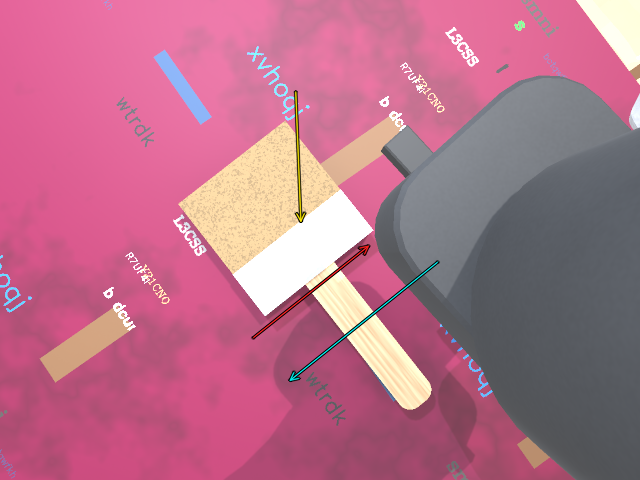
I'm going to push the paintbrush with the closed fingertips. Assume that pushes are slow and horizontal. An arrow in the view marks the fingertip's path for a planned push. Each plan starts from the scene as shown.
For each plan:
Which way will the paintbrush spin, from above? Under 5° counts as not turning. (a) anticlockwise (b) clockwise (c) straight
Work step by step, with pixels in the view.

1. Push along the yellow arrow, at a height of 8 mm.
Center of mass: (304, 253)
Path: (295, 91) to (300, 221)
Looking along the push, its line passes 1 mm right of the center of mass.
The fingertip meets that side 54° from head-on, so it slides along it, and the force ends up right of the center of mass.
That turns it counterclockwise.
Answer: a

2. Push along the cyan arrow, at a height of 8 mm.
Center of mass: (304, 253)
Path: (437, 262) to (290, 380)
Looking along the push, its line passes 46 mm left of the center of mass.
Pushing on the left turns it clockwise.
Answer: b
